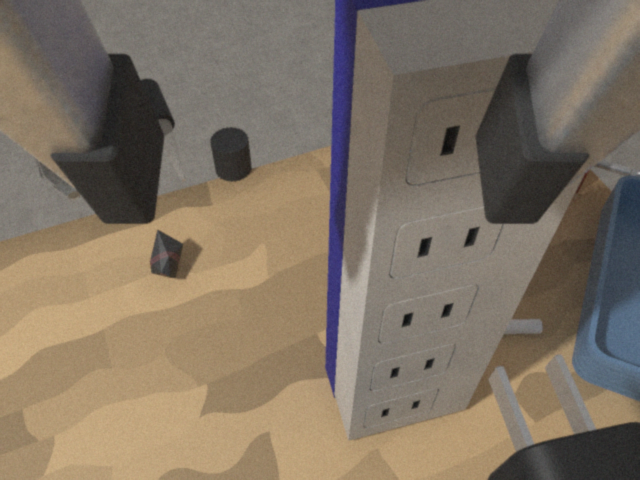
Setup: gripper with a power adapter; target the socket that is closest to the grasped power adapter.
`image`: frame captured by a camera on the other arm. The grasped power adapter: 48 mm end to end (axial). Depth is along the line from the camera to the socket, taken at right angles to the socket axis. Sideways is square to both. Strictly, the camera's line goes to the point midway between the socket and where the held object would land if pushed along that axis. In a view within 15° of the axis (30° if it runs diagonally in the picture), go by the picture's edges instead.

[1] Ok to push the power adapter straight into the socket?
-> Not yet. Swing the power adapter's rear end 5 deg to the right and 2 deg nearer to the camera, pivoting on its leading end. Shift the power adapter 2.5 mm to the left and 5.7 mm further from the camera. Then slide it straight in.

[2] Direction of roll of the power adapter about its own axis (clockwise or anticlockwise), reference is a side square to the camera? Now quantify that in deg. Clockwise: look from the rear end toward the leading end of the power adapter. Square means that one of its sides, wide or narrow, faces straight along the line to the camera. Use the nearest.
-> Clockwise, 25 deg
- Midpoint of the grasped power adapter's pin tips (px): (524, 365)
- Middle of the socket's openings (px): (448, 242)
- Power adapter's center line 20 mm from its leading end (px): (565, 464)
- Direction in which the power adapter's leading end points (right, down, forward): [-0.21, -0.82, 0.54]
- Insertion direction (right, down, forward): [-0.26, -0.76, 0.59]
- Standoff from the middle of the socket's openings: 38.2 mm
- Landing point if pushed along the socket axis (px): (451, 226)
